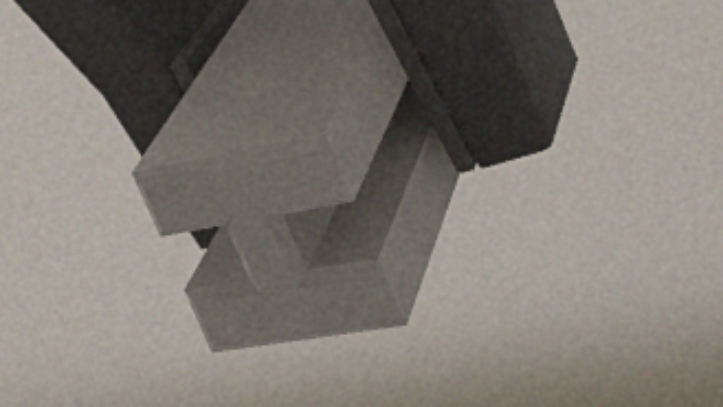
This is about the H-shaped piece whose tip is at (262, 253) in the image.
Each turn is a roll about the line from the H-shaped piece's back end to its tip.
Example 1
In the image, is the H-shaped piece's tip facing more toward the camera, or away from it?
Toward
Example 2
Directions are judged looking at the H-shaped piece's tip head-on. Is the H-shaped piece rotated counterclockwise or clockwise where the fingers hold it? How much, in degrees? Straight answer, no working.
Clockwise, 5.7°
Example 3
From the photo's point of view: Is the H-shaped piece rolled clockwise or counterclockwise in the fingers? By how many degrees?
Clockwise, 5.7°
